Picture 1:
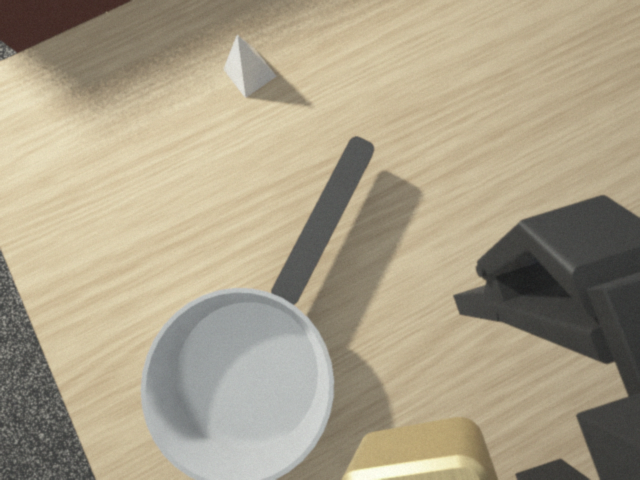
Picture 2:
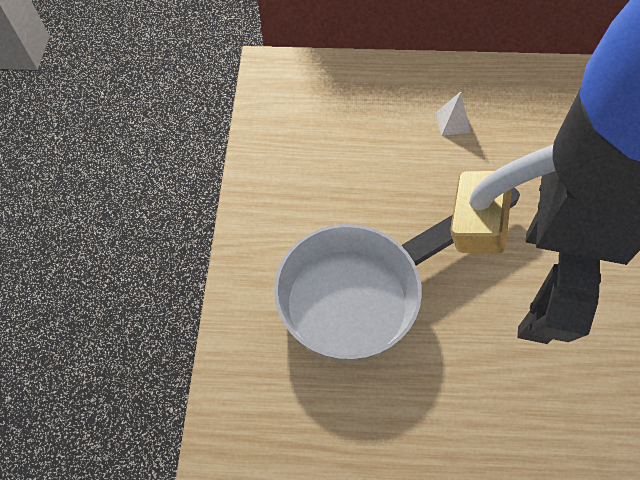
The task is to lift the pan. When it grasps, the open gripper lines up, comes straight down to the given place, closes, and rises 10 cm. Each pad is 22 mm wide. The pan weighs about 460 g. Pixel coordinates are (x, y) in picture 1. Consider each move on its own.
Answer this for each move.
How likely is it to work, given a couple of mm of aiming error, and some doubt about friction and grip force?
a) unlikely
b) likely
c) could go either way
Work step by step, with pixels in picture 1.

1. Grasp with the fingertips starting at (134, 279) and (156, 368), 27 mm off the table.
Way in: a finger hits the pan at (143, 373).
Answer: a

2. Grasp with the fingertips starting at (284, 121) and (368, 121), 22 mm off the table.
Way in: clear.
Between the pads: nothing. They close 8 mm to the side of it.
Answer: a
